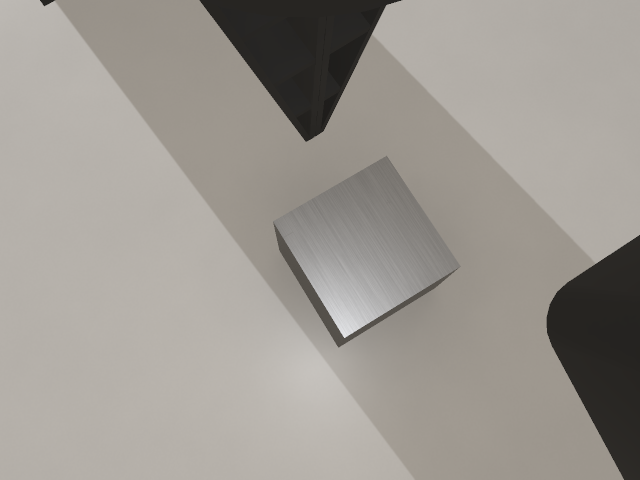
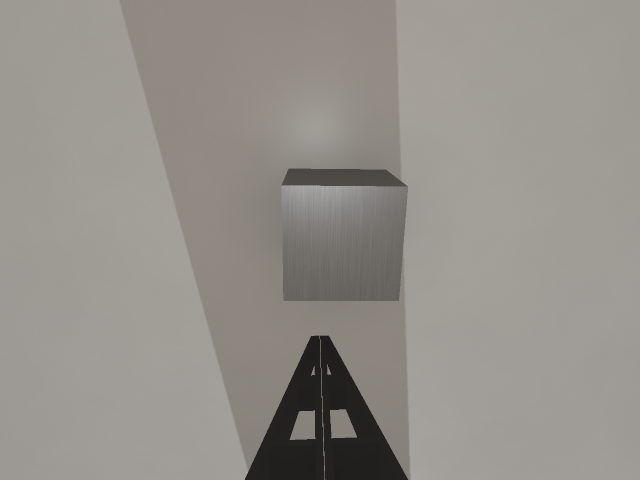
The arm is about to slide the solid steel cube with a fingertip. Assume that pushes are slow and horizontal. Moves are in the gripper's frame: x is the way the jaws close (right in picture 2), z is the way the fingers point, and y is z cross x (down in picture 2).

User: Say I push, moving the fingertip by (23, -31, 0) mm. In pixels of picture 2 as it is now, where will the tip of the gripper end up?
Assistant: (378, 273)

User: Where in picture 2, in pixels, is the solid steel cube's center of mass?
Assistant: (339, 229)

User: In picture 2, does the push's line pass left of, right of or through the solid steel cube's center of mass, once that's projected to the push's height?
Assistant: Right of it

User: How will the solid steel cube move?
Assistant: It slides, and turns counterclockwise by about 20° (seen from above).
